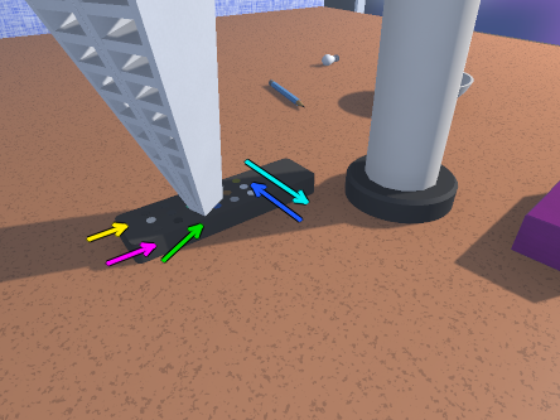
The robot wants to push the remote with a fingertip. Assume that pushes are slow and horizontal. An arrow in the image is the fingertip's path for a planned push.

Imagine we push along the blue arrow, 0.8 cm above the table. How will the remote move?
It slides, and turns counterclockwise by about 25° (seen from above).

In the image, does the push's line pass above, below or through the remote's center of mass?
Above it
